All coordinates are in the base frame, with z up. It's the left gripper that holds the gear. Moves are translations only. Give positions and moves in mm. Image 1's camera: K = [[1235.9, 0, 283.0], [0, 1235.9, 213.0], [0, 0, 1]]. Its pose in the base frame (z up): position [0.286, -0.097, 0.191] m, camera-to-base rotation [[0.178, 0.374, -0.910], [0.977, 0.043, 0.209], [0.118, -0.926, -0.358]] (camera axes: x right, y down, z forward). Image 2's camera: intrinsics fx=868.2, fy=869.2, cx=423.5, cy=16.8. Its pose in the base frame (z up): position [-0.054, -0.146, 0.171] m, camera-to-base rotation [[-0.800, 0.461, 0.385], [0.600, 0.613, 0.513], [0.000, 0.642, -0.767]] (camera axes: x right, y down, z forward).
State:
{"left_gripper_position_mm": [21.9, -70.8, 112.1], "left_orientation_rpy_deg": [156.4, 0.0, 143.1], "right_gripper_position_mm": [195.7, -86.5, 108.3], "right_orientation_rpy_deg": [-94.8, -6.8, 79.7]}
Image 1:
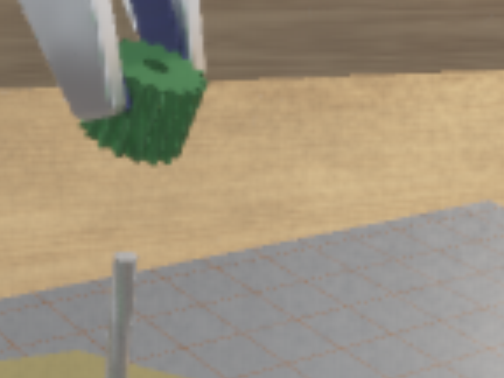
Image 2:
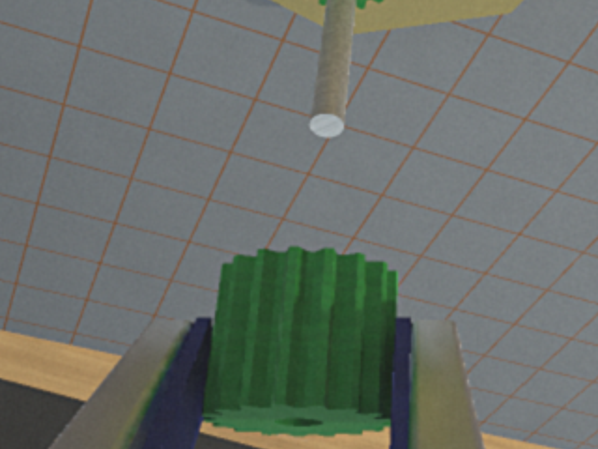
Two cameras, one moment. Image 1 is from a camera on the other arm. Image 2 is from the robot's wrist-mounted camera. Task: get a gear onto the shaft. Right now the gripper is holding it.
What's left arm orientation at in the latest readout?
[156.4, 0.0, 143.1]

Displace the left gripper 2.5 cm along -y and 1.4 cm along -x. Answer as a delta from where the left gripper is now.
[-14.0, -25.0, 0.0]
